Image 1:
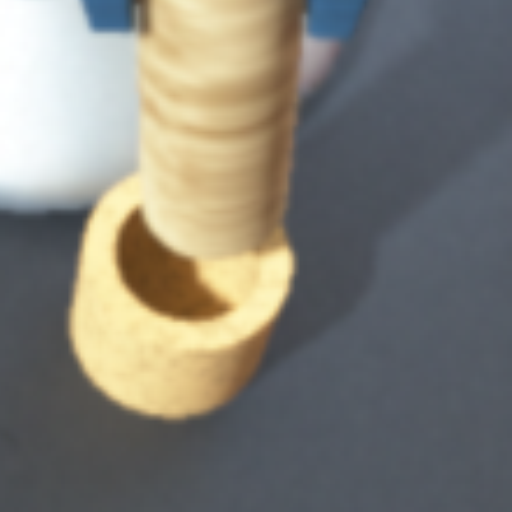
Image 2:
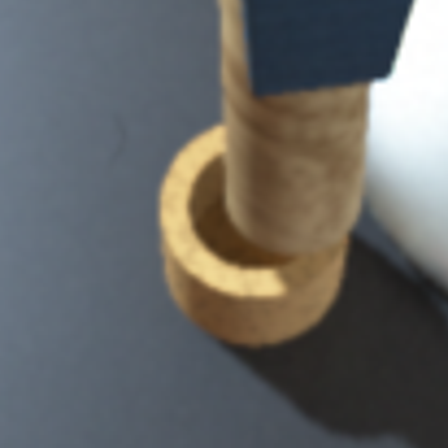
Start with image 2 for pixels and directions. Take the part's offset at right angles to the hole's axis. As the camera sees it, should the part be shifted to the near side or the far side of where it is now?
the far side

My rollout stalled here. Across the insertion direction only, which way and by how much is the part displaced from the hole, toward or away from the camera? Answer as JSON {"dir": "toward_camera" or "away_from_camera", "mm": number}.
{"dir": "toward_camera", "mm": 1.3}

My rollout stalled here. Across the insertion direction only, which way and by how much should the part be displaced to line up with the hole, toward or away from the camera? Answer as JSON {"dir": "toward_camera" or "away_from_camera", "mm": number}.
{"dir": "away_from_camera", "mm": 1.3}

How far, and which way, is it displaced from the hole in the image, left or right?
4.9 mm right

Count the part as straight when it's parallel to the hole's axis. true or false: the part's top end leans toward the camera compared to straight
false
